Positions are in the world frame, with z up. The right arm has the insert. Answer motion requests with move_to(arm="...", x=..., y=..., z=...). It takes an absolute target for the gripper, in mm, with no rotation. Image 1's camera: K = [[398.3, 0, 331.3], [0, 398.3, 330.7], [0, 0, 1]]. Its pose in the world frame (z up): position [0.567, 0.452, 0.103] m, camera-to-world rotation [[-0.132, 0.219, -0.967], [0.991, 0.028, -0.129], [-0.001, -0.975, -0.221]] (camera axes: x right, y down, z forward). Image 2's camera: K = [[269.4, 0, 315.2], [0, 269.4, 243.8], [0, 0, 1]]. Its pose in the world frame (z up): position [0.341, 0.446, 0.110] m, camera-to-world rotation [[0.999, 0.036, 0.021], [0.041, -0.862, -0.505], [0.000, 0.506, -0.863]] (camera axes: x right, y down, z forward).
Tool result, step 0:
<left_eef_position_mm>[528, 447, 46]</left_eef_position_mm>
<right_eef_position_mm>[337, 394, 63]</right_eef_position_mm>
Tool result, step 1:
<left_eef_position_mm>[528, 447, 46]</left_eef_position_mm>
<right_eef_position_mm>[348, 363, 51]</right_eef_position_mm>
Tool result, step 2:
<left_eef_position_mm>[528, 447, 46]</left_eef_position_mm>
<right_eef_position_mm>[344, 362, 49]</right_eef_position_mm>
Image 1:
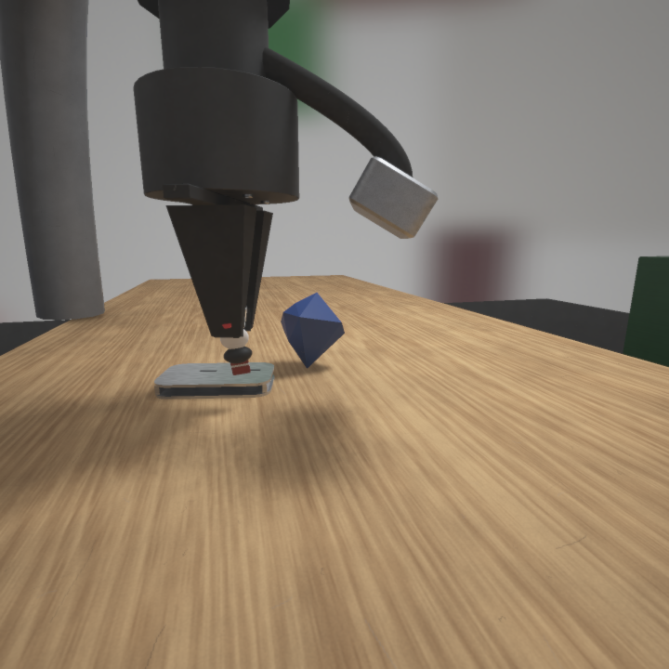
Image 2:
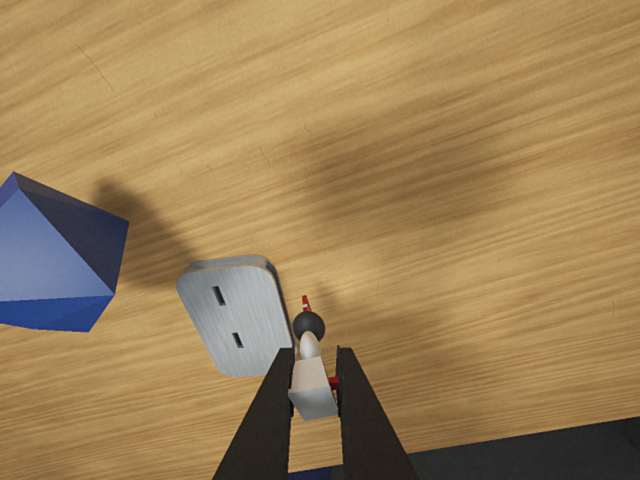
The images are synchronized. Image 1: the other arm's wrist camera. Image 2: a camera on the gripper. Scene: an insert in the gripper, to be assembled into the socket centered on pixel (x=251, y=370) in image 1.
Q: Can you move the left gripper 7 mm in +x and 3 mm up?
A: move_to(arm="left", x=535, y=447, z=49)
